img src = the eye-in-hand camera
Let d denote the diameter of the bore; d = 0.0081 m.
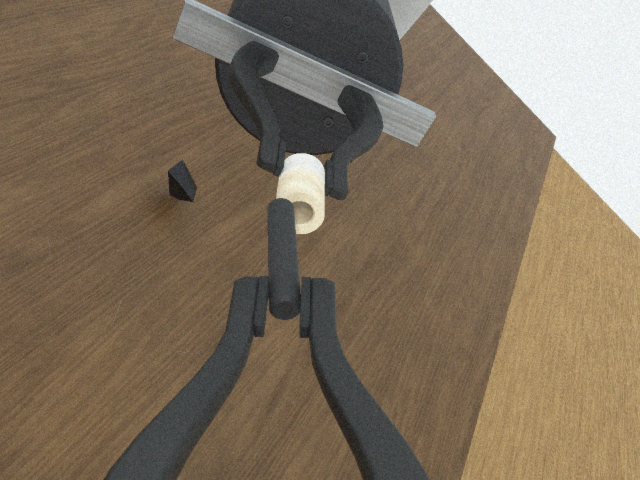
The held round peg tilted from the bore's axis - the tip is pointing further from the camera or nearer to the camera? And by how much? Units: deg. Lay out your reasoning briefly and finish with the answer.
If it were straight, the held round peg would be seen about 34° from end-on
It's seen about 33° from end-on
Its back end leans 34 - 33 = 1° nearer to the camera, so its tip points further from the camera
Answer: 1 degree further

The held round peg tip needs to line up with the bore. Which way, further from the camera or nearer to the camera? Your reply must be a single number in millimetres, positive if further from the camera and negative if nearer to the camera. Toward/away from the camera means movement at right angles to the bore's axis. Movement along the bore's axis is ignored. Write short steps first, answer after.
Tip at (280, 207), bore at (299, 213)
Gap along the axis ≈ 2.7 mm
Pushed straight in, it lands at (281, 202)
Its miss has a component of 9.9 px nearer to the camera
Scale that way ≈ 2.86 px/mm
Offset = 9.9 / 2.86 = 3.5 mm
Answer: 3.5

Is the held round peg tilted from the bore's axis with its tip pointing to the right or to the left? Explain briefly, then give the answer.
Tip at (280, 207)
30 mm back along its center line: (283, 273)
If it were straight, that would be at (273, 274)
The difference has a component of 9.9 px to the right
At about 4.03 px/mm, that's 9.9 / 4.03 = 2.5 mm
Its back end leans asin(2.5 / 30) = 5° that way, so its tip points to the left
Answer: Left

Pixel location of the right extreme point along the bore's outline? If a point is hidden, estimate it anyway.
(313, 215)

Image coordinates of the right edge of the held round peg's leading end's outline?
(290, 208)

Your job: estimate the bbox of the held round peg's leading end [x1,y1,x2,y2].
[270, 199, 290, 216]

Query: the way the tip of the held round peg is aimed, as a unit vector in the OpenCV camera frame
[-0.08, -0.59, 0.80]

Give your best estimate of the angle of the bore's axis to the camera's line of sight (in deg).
34

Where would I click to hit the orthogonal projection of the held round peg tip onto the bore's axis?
(299, 219)
